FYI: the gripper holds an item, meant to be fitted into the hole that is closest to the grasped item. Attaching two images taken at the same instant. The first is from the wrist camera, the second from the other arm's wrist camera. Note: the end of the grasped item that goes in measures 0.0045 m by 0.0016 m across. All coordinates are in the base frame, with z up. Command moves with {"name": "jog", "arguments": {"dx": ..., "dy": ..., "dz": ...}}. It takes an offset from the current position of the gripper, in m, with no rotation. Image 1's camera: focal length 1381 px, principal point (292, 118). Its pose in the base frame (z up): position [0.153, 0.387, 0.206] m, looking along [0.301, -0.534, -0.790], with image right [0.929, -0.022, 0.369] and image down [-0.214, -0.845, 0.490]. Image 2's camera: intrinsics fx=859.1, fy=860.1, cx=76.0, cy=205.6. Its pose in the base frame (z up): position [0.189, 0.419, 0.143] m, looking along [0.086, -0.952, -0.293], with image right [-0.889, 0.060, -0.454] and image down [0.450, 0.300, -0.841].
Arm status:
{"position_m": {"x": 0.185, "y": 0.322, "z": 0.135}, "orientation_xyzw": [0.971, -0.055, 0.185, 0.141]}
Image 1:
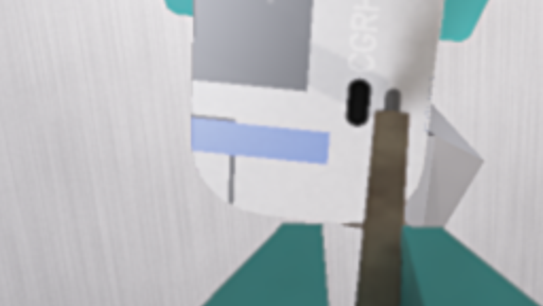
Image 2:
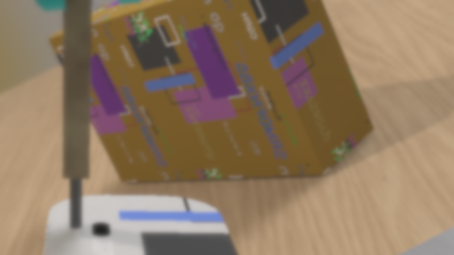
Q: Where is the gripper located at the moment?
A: {"x": 0.185, "y": 0.322, "z": 0.135}

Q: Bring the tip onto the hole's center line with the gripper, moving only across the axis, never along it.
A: {"name": "jog", "arguments": {"dx": -0.003, "dy": 0.000, "dz": -0.001}}
